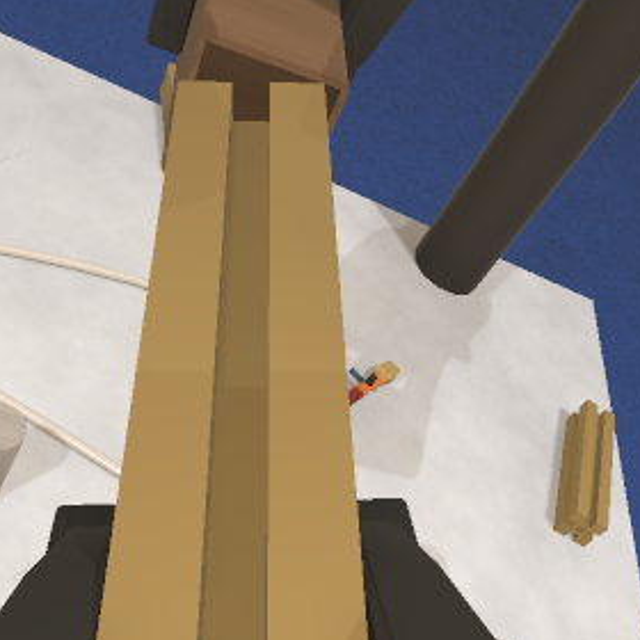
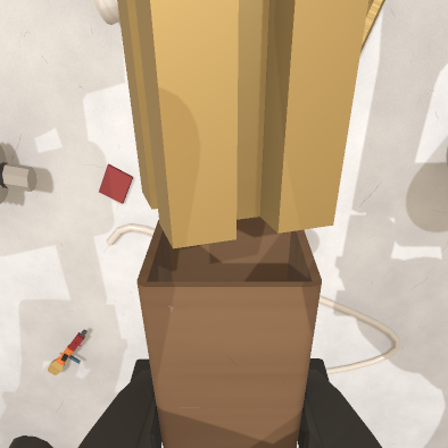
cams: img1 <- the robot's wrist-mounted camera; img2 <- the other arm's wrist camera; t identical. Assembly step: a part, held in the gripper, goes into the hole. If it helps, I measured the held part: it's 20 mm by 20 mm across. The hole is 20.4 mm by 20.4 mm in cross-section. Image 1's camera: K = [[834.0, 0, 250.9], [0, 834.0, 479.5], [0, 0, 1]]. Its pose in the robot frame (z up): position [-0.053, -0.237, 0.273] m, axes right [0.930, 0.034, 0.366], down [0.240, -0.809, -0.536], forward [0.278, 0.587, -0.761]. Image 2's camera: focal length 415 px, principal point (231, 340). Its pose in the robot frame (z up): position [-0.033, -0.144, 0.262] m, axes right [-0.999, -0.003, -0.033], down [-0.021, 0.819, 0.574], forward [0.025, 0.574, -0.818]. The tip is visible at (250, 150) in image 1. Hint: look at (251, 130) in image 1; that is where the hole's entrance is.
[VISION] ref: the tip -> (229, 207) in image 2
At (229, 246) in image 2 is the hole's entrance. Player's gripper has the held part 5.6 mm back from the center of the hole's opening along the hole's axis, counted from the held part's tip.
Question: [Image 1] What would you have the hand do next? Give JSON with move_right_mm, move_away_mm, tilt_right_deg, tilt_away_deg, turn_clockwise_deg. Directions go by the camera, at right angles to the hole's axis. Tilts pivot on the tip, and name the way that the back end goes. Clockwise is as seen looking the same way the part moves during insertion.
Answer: {"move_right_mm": 0.0, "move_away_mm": 0.0, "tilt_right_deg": 0, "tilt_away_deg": 0, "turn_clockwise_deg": 19}
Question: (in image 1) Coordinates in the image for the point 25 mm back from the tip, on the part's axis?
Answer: (247, 255)
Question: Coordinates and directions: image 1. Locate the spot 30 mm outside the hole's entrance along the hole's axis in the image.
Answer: (247, 252)
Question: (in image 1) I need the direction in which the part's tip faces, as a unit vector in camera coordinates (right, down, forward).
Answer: [0.02, -0.78, 0.62]
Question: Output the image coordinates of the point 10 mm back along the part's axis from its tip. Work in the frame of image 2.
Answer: (229, 124)
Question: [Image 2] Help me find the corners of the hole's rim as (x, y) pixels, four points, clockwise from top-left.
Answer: (166, 219), (292, 218), (312, 281), (146, 281)
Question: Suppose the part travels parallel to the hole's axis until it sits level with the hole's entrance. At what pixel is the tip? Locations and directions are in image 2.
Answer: (229, 246)
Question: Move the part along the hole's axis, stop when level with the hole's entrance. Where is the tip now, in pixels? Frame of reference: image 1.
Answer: (251, 130)
